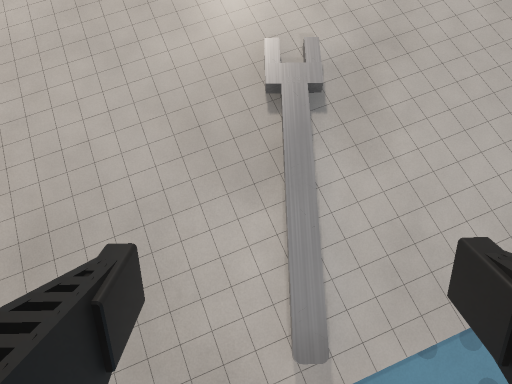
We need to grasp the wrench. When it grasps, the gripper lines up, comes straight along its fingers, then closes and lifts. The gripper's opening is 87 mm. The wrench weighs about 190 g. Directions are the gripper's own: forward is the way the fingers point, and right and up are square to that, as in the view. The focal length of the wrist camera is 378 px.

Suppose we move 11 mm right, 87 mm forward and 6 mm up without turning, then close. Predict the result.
It's held firmly, and lifts cleanly.
